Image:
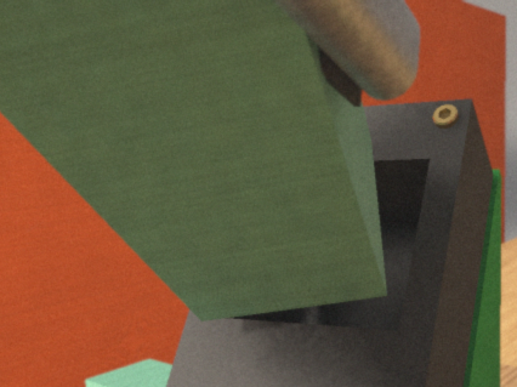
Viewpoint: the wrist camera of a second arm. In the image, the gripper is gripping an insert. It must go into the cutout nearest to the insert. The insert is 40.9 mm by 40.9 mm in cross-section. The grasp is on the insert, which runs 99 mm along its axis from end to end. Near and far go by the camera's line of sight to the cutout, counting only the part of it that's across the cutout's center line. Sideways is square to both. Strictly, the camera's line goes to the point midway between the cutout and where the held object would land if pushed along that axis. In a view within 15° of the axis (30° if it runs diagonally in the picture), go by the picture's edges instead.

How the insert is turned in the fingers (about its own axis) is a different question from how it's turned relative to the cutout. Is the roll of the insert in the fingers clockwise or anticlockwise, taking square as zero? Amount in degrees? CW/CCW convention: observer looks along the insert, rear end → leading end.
Anticlockwise, 16°
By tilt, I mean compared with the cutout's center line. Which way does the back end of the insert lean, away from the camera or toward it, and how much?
Toward the camera, 6 degrees.
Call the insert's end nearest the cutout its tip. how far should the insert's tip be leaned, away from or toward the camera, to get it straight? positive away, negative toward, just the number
-6°
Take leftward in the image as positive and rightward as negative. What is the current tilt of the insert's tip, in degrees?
7°
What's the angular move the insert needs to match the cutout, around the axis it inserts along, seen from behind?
16 degrees clockwise
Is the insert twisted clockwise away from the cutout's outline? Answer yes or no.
No
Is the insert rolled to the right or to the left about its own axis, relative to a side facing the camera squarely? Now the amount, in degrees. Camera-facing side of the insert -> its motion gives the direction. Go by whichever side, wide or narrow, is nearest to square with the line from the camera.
Left, 21°
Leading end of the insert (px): [289, 227]
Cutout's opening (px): [326, 238]
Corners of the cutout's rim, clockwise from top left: [268, 164], [430, 158], [398, 330], [224, 318]
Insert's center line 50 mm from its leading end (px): [210, 71]
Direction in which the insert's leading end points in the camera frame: [0.21, 0.42, 0.88]
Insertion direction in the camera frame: [0.36, 0.41, 0.84]
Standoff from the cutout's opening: 10.9 mm
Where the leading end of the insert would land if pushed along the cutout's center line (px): [308, 249]
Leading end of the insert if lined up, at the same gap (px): [309, 215]
